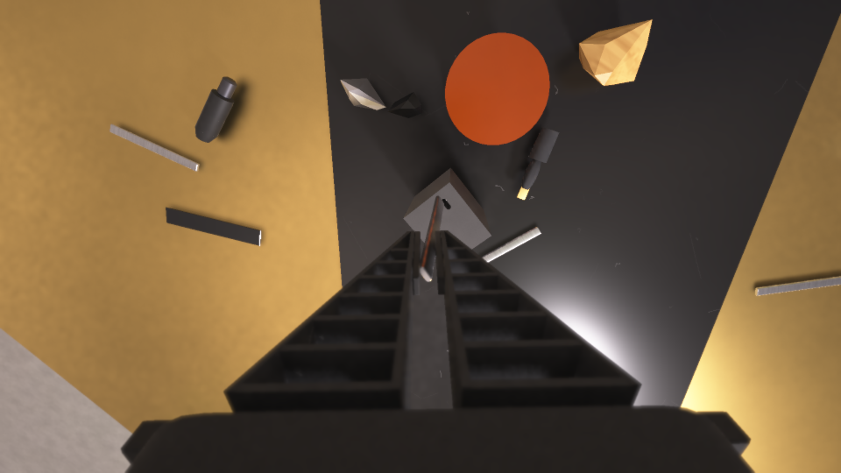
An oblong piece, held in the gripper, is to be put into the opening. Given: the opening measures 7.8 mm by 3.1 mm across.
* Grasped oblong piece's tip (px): (439, 200)
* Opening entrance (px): (446, 204)
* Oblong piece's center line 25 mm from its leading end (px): (436, 219)
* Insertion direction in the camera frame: [0.09, -0.35, 0.93]
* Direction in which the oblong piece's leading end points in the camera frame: [0.12, -0.47, 0.87]
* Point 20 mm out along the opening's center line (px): (445, 213)
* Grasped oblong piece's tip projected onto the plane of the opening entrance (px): (440, 196)
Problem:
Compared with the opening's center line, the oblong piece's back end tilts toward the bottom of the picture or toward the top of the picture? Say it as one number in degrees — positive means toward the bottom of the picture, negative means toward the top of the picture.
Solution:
8
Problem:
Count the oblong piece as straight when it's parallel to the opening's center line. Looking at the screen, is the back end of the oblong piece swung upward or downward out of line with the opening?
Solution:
downward
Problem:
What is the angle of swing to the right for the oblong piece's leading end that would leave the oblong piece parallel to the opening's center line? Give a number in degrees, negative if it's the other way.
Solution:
-2
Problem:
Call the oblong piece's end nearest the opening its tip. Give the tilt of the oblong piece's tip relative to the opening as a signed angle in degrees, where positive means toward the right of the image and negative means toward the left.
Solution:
+2°
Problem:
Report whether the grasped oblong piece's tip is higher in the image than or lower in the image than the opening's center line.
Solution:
Higher
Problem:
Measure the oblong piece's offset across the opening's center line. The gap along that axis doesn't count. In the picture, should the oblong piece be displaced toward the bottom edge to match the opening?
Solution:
Yes
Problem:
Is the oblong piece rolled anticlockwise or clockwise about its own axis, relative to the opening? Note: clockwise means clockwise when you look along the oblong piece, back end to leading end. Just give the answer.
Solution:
Clockwise
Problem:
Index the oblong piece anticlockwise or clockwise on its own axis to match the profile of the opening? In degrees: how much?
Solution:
8° anticlockwise
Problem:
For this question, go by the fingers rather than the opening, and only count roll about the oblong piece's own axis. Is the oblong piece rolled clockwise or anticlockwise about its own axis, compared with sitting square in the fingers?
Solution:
Anticlockwise
